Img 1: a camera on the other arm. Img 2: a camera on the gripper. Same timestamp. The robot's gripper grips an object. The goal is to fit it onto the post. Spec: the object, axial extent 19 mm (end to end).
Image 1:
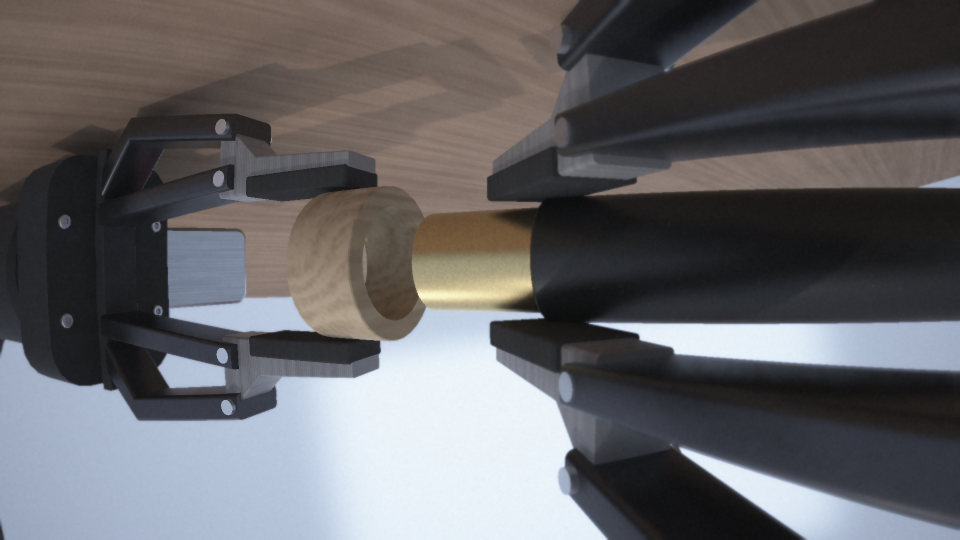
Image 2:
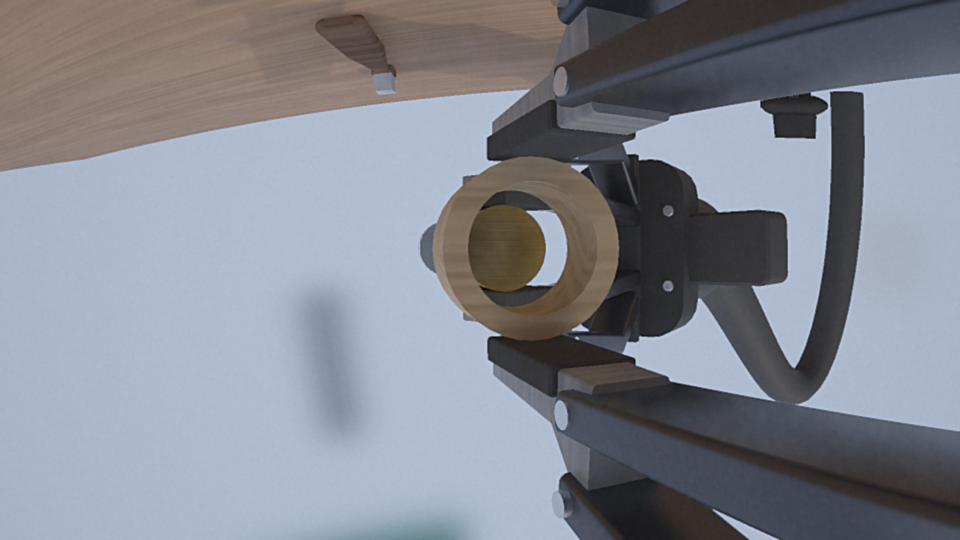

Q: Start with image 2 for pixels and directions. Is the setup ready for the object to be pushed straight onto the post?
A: Yes. It's lined up and straight, so push it straight on.
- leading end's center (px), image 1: (396, 263)
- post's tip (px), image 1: (437, 262)
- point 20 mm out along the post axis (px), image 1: (367, 263)
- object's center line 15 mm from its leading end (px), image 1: (347, 264)
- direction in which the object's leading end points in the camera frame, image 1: [0.91, -0.01, -0.41]
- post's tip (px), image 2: (504, 248)
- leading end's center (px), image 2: (512, 248)
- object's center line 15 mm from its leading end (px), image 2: (529, 248)
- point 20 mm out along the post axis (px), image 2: (525, 248)
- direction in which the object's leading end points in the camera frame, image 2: [-0.19, -0.04, 0.98]
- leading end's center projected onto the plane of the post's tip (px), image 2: (500, 248)
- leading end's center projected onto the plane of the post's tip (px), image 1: (439, 262)
